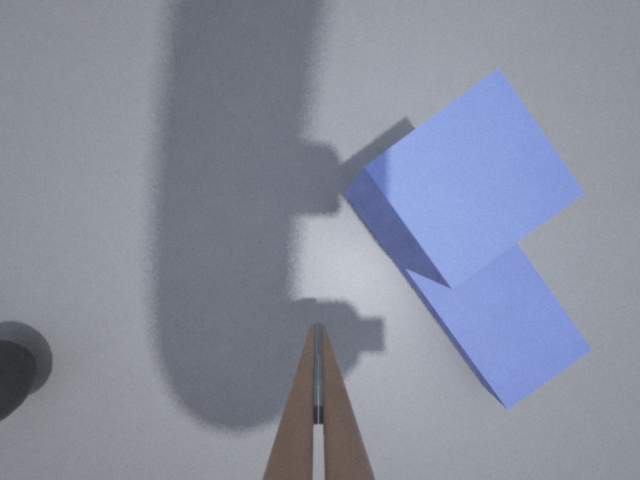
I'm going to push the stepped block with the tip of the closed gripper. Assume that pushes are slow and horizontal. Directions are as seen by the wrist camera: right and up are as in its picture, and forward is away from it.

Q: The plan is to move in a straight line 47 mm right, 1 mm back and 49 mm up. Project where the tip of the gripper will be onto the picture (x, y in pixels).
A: (431, 214)

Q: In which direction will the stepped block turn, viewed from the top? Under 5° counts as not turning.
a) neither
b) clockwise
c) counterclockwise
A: b
